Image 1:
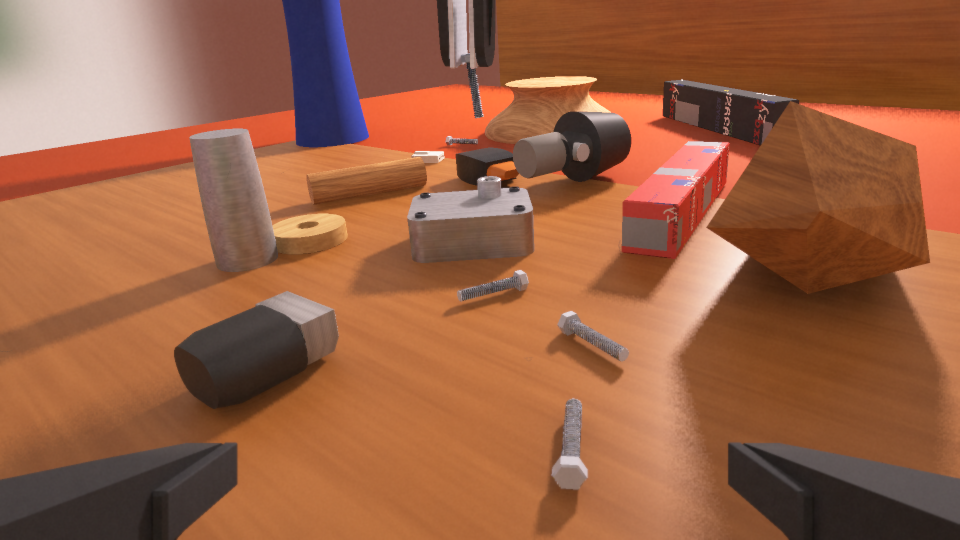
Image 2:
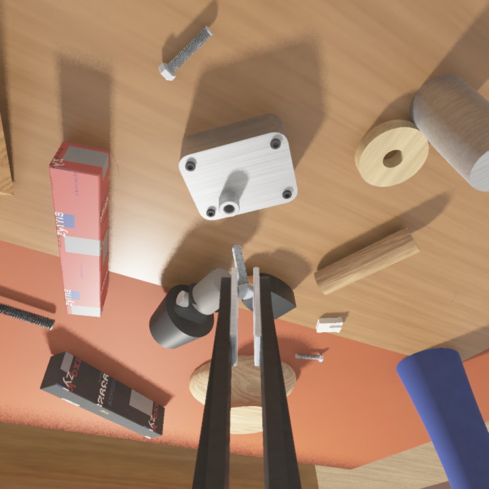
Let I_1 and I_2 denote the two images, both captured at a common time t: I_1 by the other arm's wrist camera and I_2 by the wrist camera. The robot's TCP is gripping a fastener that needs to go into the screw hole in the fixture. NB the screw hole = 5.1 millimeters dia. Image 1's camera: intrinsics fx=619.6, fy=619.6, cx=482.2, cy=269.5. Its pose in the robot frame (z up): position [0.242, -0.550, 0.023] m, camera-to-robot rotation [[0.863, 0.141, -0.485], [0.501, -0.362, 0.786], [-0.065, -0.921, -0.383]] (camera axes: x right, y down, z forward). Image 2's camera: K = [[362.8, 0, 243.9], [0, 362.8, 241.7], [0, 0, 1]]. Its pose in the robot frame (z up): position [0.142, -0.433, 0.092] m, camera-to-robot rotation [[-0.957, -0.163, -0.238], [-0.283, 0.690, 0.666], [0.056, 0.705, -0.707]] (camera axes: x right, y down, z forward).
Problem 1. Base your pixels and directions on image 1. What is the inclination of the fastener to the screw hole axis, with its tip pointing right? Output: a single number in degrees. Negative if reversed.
5
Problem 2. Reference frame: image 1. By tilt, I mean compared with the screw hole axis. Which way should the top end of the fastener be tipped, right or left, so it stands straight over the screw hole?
It should be tipped right.
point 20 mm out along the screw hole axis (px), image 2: (230, 238)
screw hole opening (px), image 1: (488, 178)
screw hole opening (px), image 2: (229, 209)
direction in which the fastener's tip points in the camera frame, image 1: [0.16, 0.92, 0.36]
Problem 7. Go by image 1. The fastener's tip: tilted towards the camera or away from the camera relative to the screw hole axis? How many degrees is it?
1° towards
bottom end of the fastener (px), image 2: (236, 247)
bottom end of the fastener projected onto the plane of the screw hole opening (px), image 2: (234, 209)
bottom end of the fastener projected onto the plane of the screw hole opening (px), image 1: (483, 178)
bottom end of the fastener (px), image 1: (479, 117)
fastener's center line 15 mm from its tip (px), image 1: (473, 80)
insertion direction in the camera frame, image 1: [0.06, 0.92, 0.38]
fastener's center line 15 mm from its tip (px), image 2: (241, 274)
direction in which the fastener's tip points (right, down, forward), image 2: [-0.15, -0.70, 0.70]
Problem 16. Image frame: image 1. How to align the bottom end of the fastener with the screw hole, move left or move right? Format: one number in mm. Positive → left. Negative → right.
-2
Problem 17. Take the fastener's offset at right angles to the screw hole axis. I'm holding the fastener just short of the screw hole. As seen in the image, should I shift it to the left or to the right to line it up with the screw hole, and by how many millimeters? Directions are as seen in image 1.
To the right, 2 mm
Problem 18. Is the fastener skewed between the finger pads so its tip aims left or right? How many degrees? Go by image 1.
9° right
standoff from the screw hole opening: 26 mm
